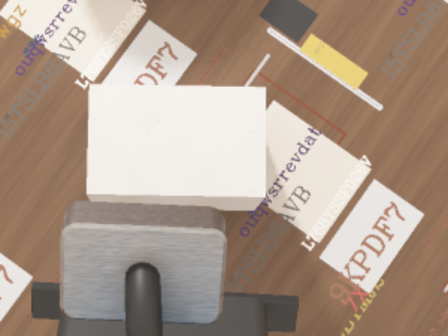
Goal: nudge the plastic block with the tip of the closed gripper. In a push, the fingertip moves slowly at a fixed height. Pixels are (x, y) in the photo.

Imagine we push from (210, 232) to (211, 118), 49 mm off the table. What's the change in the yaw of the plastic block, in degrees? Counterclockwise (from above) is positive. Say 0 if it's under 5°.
39
